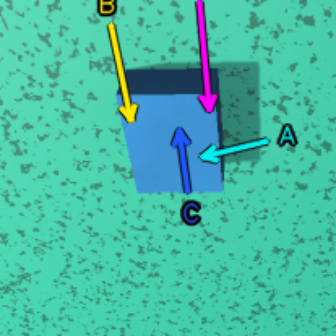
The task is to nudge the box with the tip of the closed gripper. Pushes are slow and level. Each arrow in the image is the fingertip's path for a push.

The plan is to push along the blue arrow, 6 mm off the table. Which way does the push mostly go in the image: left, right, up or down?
up

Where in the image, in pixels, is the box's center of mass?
(176, 132)

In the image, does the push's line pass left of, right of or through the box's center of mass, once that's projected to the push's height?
Through it

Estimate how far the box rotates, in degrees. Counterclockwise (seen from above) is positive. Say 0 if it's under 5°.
0
